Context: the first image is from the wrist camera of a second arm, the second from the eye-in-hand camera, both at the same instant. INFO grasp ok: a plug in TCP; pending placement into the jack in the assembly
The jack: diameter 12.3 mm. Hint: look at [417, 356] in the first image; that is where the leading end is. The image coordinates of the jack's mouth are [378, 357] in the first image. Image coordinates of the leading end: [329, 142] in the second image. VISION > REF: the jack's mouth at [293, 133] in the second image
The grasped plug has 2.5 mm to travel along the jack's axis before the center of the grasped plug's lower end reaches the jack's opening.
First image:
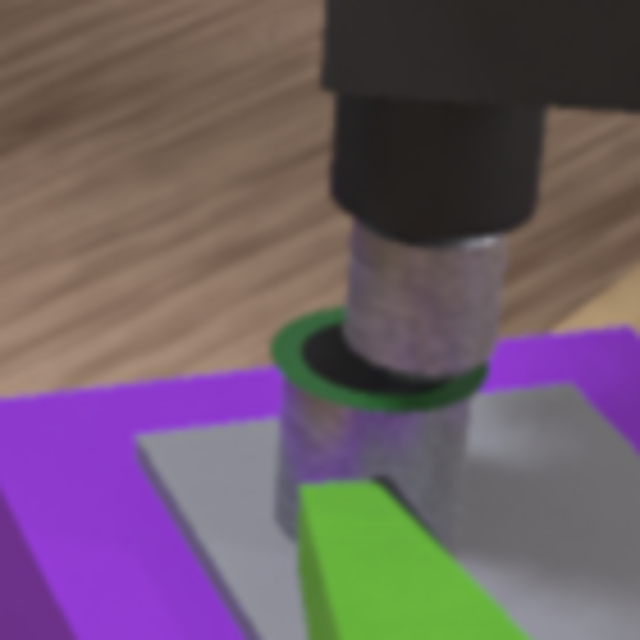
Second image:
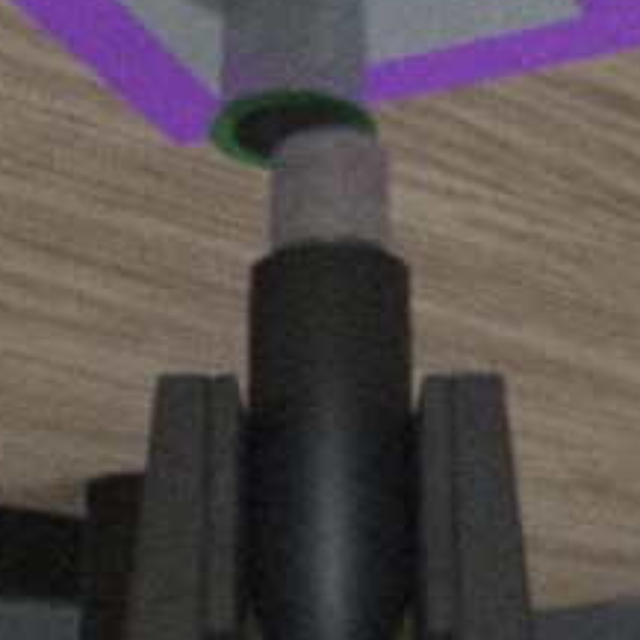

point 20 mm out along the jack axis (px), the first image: [397, 130]
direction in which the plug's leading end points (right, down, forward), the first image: [0.02, 0.92, 0.38]
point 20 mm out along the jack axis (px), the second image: [292, 320]
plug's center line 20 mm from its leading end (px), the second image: [330, 334]
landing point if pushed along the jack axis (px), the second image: [329, 120]
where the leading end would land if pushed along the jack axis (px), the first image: [415, 383]
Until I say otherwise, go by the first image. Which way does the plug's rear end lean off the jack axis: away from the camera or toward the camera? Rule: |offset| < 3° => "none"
none
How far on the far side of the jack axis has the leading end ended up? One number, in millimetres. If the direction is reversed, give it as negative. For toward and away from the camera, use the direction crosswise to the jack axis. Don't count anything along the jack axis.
-4
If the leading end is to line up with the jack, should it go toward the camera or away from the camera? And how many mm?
4 mm away
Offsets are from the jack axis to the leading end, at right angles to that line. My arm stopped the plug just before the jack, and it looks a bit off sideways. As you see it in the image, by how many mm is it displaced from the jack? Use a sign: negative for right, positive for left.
-3 mm
